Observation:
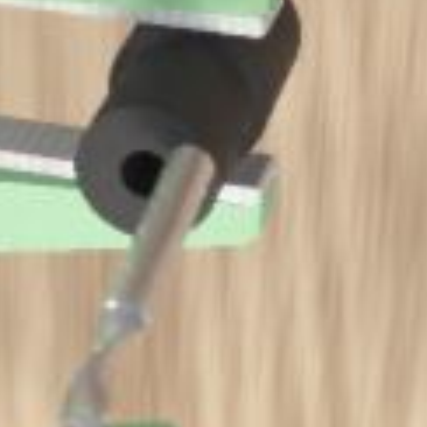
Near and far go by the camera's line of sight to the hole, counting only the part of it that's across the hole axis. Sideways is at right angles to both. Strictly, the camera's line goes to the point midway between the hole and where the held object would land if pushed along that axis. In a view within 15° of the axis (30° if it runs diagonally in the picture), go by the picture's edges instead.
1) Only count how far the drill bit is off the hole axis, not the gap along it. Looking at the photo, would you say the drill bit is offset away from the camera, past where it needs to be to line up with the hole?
No
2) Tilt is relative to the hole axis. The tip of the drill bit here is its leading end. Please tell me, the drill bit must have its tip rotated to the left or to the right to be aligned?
To the right.
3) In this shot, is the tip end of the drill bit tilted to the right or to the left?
It's tilted to the left.
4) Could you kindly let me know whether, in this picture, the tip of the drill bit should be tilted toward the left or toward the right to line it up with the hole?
The tip should be tilted toward the right.
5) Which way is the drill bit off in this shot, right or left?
It's off to the right.
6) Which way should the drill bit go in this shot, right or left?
It should go left.
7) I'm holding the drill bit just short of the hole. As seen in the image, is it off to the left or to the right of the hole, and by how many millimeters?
To the right, 3.6 mm
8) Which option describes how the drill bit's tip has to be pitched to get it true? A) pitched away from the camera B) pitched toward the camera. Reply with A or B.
A
